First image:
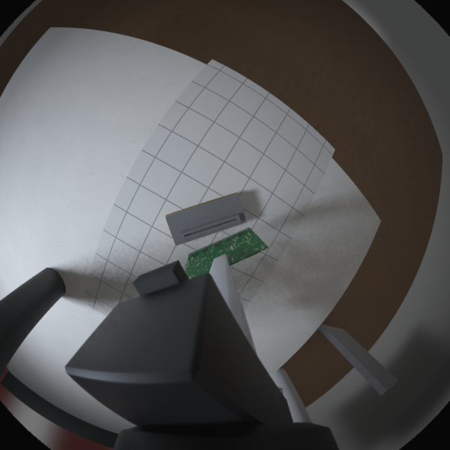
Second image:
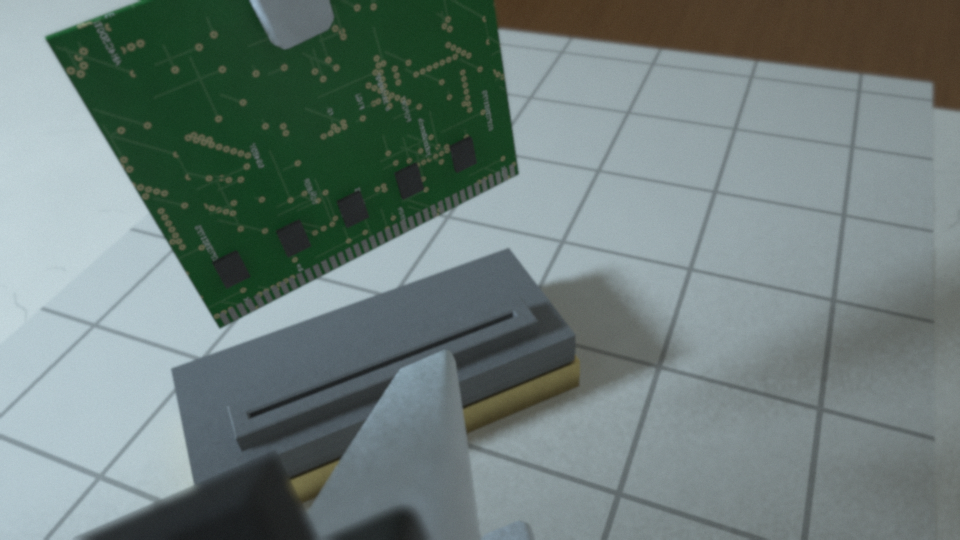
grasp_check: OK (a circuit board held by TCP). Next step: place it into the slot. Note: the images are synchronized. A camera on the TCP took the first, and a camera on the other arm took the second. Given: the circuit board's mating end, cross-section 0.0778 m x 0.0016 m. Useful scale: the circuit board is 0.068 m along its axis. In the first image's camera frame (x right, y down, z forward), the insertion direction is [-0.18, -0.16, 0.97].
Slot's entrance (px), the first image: (210, 227)
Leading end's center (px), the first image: (219, 241)
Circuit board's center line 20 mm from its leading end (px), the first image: (220, 247)
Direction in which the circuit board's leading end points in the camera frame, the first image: [-0.10, -0.19, 0.98]
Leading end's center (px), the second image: (377, 245)
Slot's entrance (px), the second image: (388, 361)
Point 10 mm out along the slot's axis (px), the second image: (382, 337)
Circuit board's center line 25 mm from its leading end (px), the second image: (348, 158)
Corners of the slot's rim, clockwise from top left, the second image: (253, 410), (508, 312), (511, 316), (255, 415)
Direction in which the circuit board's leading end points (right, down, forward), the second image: [0.15, 0.70, 0.70]
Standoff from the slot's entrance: 47 mm
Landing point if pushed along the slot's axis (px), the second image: (405, 376)
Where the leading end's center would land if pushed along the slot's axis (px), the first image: (213, 231)
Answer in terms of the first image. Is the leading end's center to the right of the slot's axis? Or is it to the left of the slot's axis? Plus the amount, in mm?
4 mm right
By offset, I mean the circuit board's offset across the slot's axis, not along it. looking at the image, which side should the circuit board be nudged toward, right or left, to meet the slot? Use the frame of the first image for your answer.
left
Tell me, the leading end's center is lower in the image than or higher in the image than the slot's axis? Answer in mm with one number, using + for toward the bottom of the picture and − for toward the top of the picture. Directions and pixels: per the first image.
6
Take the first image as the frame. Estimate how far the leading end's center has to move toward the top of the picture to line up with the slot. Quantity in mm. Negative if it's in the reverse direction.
6
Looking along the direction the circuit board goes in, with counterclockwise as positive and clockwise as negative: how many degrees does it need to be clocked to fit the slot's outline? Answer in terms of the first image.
-7°
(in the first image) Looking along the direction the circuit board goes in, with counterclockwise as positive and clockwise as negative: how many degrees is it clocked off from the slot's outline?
7°
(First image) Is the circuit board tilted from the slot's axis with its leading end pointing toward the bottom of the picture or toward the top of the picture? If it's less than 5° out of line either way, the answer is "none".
none
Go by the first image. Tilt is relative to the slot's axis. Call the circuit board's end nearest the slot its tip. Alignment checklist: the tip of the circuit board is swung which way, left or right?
right
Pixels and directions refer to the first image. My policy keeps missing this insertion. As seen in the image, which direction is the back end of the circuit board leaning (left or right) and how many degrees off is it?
Left, 5 degrees
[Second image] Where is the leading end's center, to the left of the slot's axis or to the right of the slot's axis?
Right
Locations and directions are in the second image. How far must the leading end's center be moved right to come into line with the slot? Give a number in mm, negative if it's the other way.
-4
